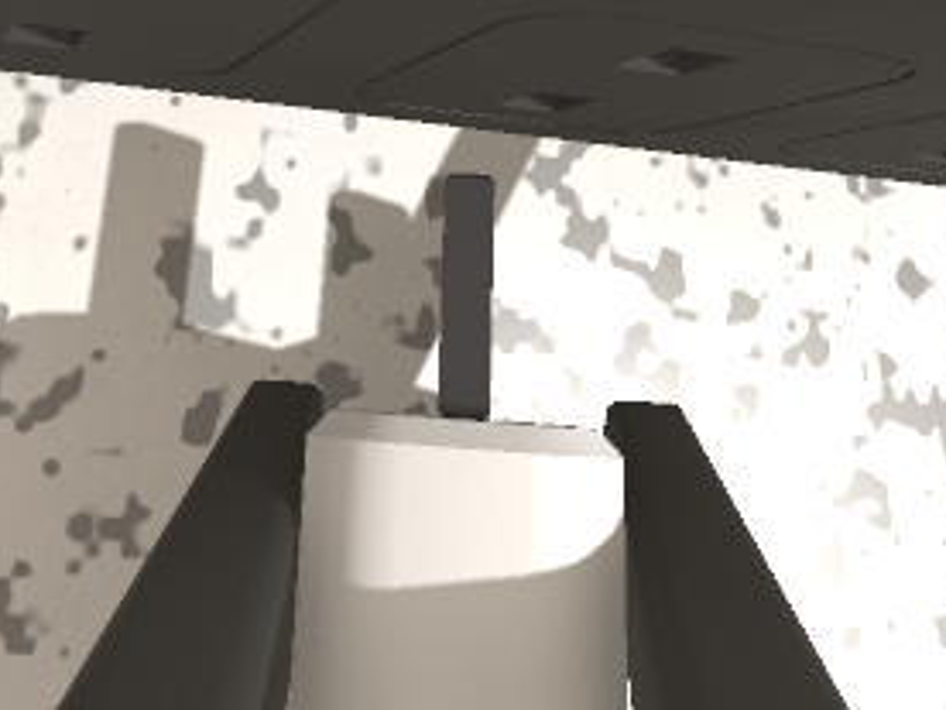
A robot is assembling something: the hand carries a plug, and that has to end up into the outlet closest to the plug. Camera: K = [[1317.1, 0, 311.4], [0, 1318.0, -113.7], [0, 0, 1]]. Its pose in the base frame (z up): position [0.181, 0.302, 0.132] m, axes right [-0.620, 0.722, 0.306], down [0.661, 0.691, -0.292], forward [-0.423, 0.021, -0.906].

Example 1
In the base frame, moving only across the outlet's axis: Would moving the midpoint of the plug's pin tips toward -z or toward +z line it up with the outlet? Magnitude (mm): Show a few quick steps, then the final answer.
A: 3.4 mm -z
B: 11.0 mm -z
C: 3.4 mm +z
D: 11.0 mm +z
Move to the right ≈ 11.9 mm, along [-0.53, 0.72, 0.45]
Move away from the viewer ≈ -6.3 mm, along [-0.27, 0.36, -0.89]
z: 11.9 × 0.45 + -6.3 × -0.89 = 11.0 mm
Answer: D

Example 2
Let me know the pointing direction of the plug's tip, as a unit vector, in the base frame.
[-0.81, -0.59, -0.03]

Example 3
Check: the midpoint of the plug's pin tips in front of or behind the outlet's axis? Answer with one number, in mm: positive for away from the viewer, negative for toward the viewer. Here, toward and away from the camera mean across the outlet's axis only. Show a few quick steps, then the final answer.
Tip at (468, 198), outlet at (606, 84)
Gap along the axis ≈ 9.6 mm
Pushed straight in, it lands at (472, 92)
Its miss has a component of 13.4 px away from the viewer
Scale that way ≈ 2.13 px/mm
Offset = 13.4 / 2.13 = 6.3 mm
Answer: 6.3

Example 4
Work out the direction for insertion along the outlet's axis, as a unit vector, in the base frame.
[-0.80, -0.59, 0.00]

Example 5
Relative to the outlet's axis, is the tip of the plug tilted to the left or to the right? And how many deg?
0 degrees

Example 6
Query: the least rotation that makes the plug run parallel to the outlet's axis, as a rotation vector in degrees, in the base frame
[-1, 2, 1]

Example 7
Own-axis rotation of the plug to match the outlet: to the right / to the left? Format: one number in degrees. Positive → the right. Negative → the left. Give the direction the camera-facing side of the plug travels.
24

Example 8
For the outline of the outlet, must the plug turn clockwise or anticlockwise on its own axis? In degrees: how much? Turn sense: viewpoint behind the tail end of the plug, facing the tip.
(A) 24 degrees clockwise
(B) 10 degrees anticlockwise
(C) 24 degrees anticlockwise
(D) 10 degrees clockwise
A

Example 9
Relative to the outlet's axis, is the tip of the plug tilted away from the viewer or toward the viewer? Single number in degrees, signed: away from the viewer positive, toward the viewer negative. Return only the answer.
2

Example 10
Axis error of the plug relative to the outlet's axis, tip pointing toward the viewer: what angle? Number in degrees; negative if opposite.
-2

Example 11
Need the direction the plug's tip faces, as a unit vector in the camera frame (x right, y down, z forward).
[0.07, -0.93, 0.36]

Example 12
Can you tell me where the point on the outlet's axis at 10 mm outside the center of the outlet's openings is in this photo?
(606, 201)

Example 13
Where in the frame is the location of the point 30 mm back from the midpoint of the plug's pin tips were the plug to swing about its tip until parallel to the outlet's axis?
(458, 566)
